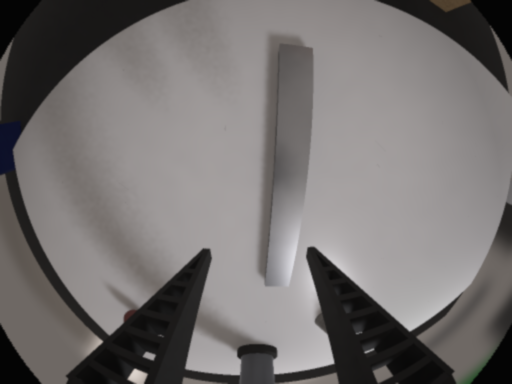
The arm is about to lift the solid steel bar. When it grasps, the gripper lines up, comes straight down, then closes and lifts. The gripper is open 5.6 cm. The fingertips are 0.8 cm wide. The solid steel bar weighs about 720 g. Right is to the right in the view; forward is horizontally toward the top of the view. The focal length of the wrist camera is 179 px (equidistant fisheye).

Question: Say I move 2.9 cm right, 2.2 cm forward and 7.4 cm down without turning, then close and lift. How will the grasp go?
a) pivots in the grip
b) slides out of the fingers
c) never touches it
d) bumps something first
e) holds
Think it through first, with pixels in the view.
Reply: Open fingertips: (259, 182) and (318, 181)
Their height above the table: 0.7 cm
Way in: clear.
The fingers overlap it by 0.6 cm from their tips.
Width at the pads: 3.0 cm
Once gripped, the pads press on it head-on.
Weight: about 720 g
Center of mass: (289, 183), 0.2 cm horizontally from the middle of where it's gripped
The pads can hold that.
Answer: e
